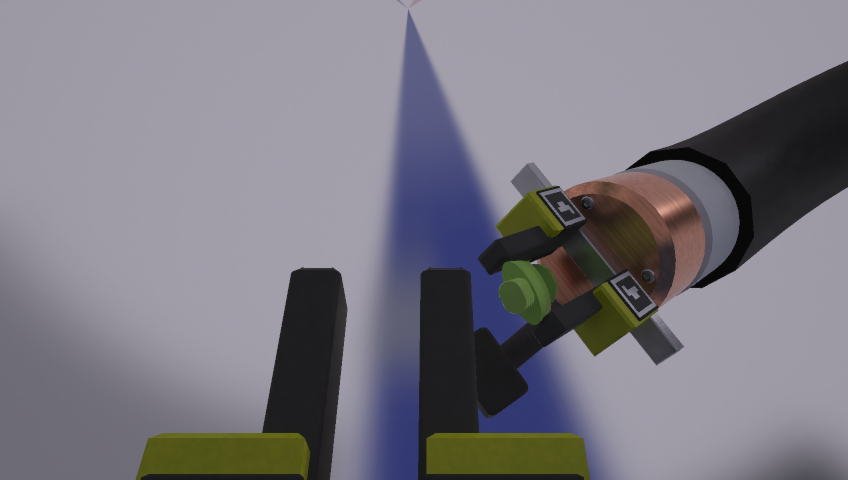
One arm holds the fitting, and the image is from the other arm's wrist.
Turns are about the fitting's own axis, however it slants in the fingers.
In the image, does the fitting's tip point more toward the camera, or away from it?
toward
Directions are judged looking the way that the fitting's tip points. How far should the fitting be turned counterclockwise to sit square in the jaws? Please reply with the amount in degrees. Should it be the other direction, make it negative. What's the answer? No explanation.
-11
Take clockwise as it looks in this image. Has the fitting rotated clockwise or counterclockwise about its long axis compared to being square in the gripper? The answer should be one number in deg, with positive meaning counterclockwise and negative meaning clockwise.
-11
